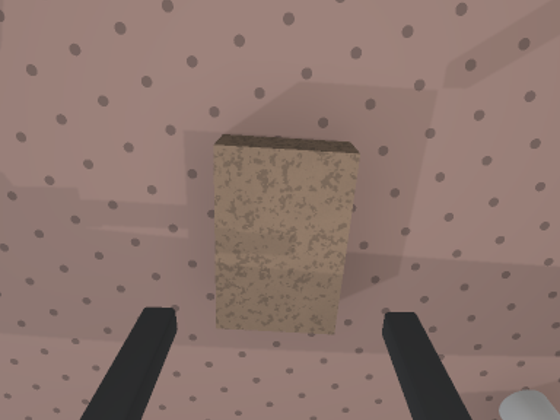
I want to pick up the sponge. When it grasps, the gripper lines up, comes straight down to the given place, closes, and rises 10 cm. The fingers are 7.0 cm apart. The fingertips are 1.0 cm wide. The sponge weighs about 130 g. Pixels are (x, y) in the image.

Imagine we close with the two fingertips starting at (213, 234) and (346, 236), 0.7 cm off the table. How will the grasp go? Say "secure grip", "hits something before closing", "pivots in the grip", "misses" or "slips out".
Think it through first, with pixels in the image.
Way in: clear.
The fingers overlap it by 2.0 cm from their tips.
Width at the pads: 6.2 cm
Once gripped, the pads press on it head-on.
Weight: about 130 g
Center of mass: (280, 238), 0.1 cm horizontally from the middle of where it's gripped
The pads can hold that.
Answer: secure grip
